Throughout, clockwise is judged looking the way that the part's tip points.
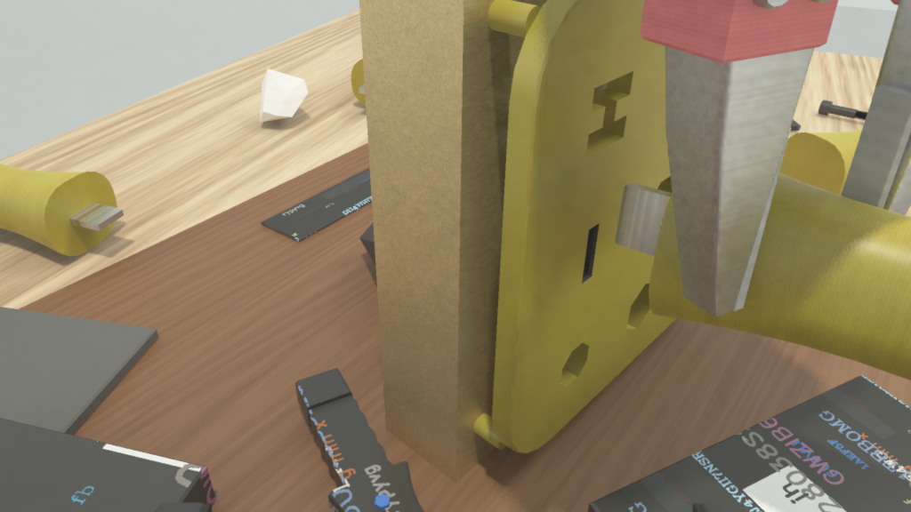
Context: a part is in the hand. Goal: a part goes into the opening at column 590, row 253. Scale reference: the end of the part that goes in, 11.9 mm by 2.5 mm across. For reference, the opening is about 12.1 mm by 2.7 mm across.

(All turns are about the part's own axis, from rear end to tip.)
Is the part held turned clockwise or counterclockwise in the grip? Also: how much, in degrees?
7° clockwise
